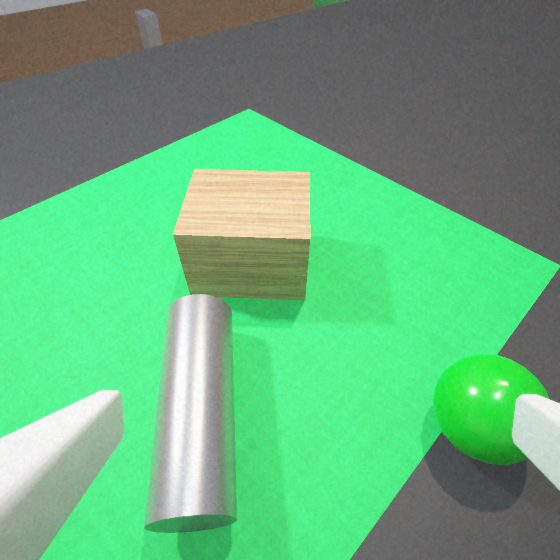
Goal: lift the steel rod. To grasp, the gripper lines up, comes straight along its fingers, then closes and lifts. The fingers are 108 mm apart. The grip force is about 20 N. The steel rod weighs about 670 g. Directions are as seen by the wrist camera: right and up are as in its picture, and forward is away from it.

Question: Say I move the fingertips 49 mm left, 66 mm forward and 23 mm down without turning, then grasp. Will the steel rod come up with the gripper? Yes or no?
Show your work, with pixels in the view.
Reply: Open fingertips: (74, 414) and (314, 417)
Their height above the table: 14 mm
Way in: clear.
The fingers overlap it by 40 mm from their tips.
Width at the pads: 34 mm
Once gripped, the pads press on it about 5° from head-on.
Weight: about 670 g
Center of mass: (196, 400)
The pads can hold that.
Answer: Yes

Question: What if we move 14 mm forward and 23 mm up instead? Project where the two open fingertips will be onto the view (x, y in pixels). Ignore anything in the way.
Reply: (141, 326) and (486, 329)

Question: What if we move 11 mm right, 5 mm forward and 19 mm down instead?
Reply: (168, 473) and (542, 478)
